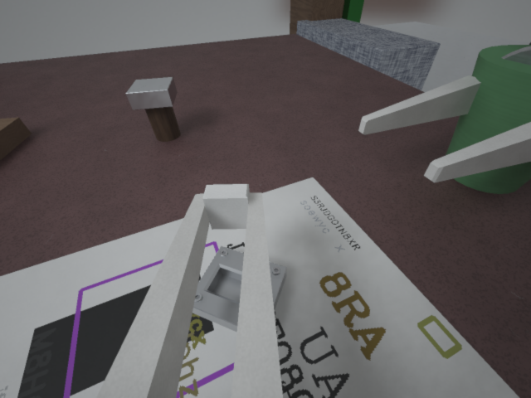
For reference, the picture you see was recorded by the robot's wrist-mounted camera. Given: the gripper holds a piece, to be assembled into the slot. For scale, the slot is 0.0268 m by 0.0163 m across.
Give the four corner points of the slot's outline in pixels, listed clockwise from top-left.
[219, 266], [257, 279], [247, 304], [206, 288]
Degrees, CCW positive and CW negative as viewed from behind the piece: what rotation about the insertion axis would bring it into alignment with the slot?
-21°
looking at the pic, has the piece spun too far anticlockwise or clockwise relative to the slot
anticlockwise
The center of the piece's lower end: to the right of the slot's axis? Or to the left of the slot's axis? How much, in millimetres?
8 mm right
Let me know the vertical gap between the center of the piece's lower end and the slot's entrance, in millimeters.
43
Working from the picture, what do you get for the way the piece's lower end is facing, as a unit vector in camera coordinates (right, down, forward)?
[0.03, 0.72, 0.70]
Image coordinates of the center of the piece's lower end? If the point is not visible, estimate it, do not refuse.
[232, 222]
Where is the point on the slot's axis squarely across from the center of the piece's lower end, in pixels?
[221, 243]
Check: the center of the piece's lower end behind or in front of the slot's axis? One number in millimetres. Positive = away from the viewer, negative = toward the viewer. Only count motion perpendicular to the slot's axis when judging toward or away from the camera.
+11
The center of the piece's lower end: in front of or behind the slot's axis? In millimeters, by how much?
11 mm behind
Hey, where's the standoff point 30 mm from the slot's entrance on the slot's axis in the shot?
[225, 257]
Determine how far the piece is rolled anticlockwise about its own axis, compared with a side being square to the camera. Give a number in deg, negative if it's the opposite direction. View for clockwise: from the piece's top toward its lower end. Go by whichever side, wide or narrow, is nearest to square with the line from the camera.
-14
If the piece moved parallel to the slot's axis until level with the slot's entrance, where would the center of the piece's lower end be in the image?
[240, 265]
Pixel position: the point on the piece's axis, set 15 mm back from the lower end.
[228, 202]
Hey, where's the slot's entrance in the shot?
[232, 284]
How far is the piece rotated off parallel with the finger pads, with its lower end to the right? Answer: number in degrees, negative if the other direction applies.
0
